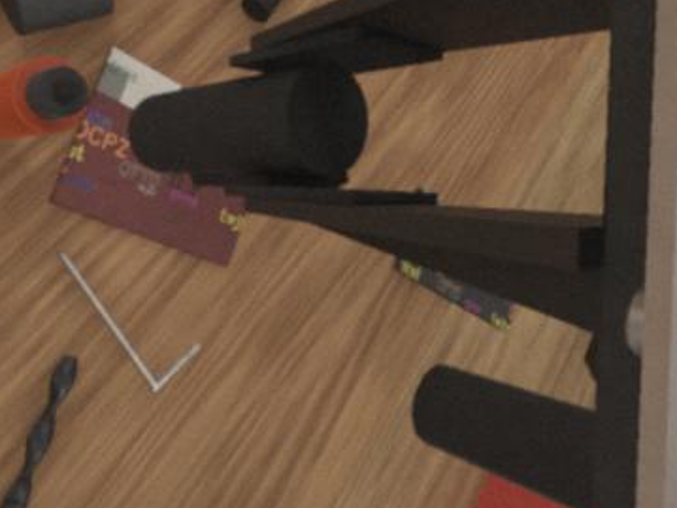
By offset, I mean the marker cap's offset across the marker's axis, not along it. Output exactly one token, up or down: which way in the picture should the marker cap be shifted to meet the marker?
up

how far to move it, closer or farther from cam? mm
closer, 8.5 mm

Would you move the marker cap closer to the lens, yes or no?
Yes
